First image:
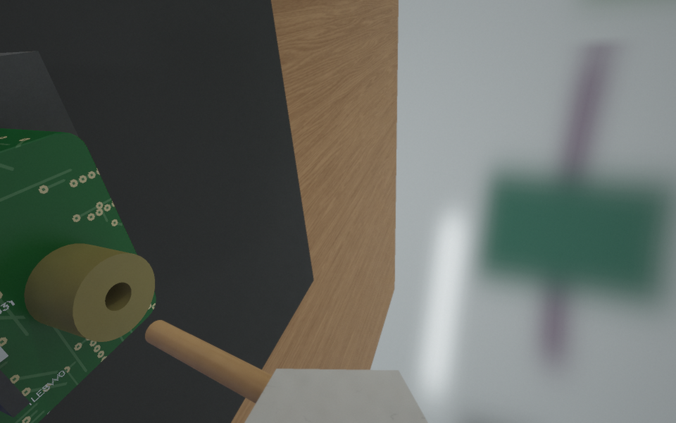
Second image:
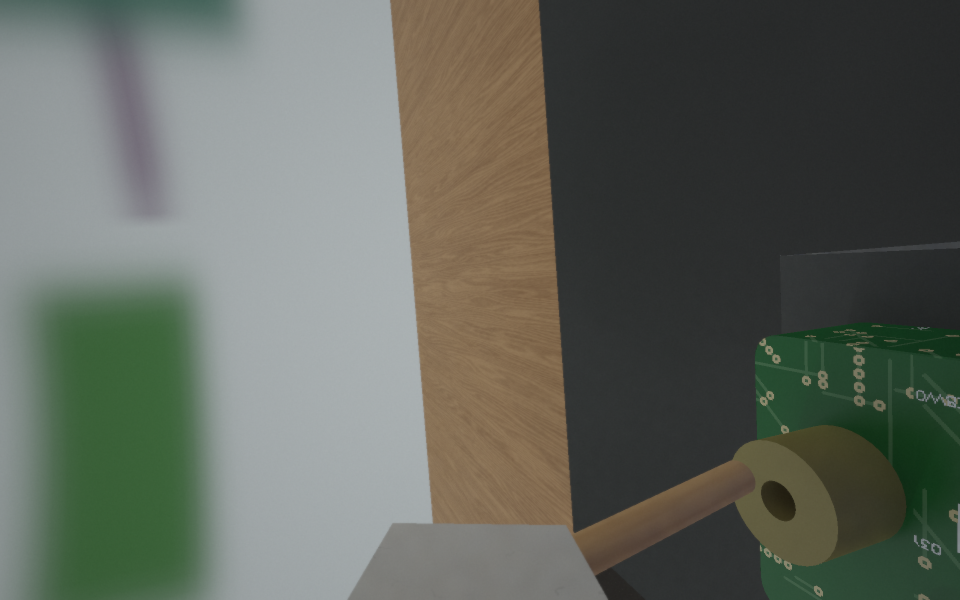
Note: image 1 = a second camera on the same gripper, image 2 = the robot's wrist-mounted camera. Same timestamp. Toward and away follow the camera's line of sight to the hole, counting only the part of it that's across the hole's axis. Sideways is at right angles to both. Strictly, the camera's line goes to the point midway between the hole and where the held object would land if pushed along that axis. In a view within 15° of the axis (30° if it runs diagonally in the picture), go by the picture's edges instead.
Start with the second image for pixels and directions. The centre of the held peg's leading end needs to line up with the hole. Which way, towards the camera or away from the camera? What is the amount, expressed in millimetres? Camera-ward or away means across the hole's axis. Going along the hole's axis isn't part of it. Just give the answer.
4.2 mm away
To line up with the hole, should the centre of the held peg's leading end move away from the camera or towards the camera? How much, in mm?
4.2 mm away
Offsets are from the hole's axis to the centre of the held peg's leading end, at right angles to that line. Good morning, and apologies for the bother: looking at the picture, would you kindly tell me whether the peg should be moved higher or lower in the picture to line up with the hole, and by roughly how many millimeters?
Lower, by 4.0 mm
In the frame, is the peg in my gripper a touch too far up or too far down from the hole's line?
up
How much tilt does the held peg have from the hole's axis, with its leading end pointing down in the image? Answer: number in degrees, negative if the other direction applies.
-8
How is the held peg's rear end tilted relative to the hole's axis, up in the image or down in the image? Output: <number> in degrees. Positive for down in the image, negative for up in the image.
8
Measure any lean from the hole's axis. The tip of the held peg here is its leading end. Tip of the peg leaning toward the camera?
No
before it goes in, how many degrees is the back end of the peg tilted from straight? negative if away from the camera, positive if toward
+6°
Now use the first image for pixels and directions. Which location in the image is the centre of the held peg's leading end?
(156, 331)
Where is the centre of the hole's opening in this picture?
(118, 296)
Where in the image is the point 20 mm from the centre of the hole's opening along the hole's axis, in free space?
(203, 319)
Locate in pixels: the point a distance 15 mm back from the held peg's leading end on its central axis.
(210, 360)
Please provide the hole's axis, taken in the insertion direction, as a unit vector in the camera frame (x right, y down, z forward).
[-0.94, -0.12, 0.33]
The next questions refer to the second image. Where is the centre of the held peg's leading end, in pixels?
(739, 476)
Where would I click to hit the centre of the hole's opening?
(777, 500)
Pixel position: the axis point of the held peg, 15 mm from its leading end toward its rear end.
(660, 516)
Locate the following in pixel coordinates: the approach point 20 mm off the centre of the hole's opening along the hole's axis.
(661, 534)
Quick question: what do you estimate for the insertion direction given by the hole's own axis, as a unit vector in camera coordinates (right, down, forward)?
[0.94, -0.09, 0.32]
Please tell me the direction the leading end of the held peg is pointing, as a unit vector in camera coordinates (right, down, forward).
[0.87, -0.14, 0.47]
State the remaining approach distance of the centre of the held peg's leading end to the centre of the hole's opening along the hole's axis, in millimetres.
8.1 mm
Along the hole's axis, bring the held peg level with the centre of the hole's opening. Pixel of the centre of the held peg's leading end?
(784, 464)
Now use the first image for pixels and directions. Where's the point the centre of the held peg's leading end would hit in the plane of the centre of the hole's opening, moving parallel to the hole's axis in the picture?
(124, 322)
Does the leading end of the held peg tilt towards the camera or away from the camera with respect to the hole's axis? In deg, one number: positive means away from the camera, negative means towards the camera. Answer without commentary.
7
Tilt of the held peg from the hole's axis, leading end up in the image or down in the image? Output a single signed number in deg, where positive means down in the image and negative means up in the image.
-7
